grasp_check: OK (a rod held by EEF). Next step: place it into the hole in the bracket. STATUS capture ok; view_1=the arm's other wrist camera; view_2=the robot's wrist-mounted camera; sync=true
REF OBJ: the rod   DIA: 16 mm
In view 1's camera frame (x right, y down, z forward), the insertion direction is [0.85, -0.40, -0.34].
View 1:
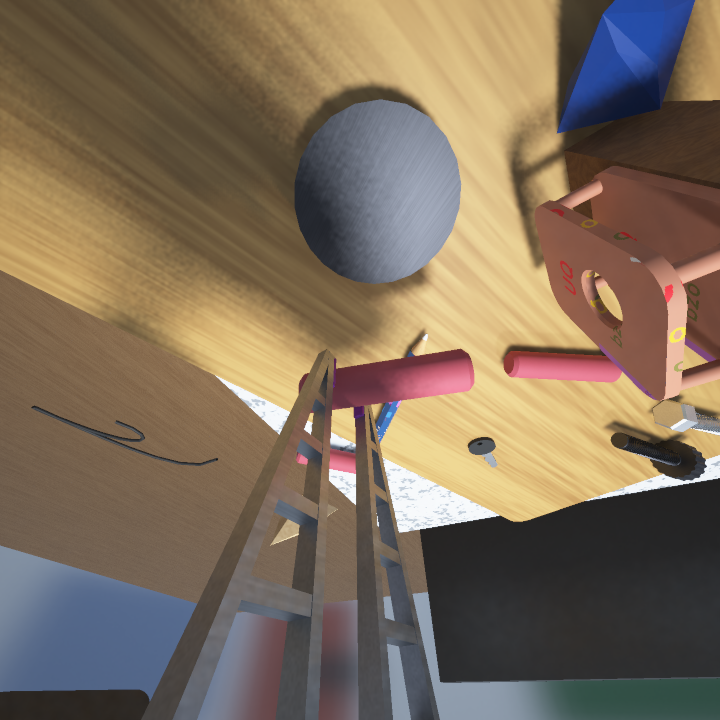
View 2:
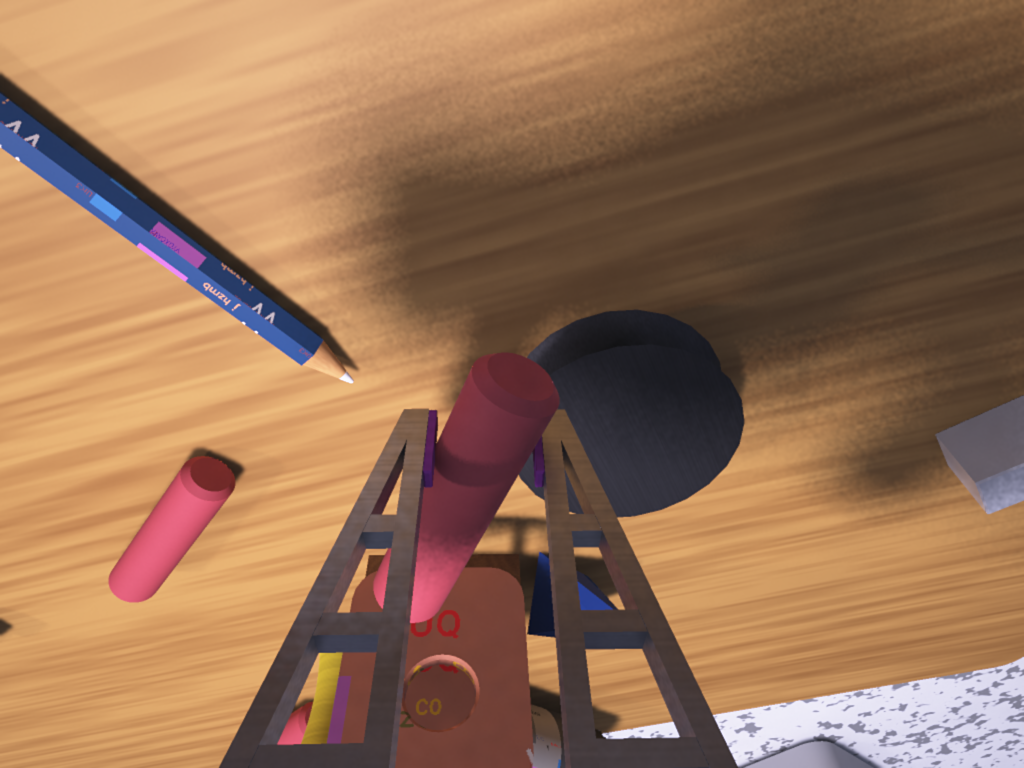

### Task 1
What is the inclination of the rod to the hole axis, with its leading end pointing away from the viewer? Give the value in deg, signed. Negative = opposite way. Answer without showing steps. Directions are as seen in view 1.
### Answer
14
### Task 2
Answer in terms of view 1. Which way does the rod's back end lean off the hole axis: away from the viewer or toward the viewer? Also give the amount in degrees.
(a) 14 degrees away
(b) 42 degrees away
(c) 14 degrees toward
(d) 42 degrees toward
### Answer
c
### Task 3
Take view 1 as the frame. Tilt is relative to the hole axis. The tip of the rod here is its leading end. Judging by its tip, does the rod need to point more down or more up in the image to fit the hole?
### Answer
up
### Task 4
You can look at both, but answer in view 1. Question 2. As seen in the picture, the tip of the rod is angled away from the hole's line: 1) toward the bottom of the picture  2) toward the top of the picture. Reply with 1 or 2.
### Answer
1
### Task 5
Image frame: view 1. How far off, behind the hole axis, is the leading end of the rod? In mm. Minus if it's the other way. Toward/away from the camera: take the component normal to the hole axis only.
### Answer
4.3
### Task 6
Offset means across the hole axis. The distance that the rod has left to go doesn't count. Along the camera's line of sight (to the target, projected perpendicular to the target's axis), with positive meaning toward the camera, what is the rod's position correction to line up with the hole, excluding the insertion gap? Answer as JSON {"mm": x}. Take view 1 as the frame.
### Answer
{"mm": 4.3}
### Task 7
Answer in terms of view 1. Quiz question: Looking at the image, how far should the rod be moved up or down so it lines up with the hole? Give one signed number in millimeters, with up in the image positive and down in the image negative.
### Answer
+5.0 mm
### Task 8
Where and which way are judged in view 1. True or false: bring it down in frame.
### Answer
False
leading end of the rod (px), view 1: (469, 368)
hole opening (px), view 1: (600, 299)
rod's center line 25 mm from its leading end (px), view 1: (403, 378)
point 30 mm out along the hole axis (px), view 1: (502, 340)
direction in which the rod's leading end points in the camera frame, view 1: [0.98, -0.16, -0.14]
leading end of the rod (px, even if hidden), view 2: (406, 594)
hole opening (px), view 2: (440, 691)
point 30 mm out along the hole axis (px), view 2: (438, 627)
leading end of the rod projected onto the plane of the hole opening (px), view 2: (415, 693)
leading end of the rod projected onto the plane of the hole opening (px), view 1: (603, 316)
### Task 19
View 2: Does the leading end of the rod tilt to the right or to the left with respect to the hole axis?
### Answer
left
